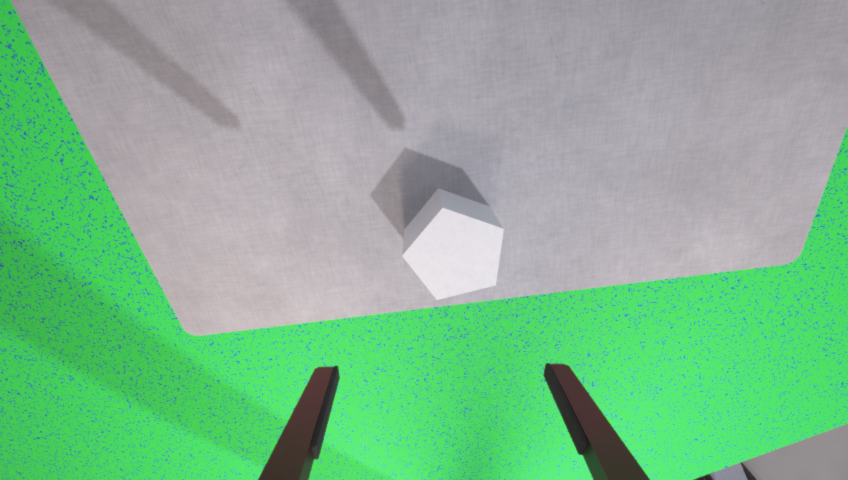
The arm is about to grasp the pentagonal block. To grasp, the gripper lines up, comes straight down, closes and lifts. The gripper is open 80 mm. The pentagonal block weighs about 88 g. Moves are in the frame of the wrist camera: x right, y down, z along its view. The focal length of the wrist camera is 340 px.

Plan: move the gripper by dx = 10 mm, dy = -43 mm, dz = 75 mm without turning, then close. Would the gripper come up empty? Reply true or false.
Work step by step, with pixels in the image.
Open fingertips: (386, 252) and (516, 252)
Their height above the table: 33 mm
Way in: clear.
The fingers overlap it by 7 mm from their tips.
Width at the pads: 57 mm
Once gripped, the pads press on it head-on.
Weight: about 88 g
Center of mass: (452, 243), 2 mm horizontally from the middle of where it's gripped
The pads can hold that.
Answer: false

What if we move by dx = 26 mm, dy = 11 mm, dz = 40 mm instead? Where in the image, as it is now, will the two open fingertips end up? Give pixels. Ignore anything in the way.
(410, 362) and (567, 360)

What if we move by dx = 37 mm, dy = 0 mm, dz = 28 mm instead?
(432, 348) and (600, 346)
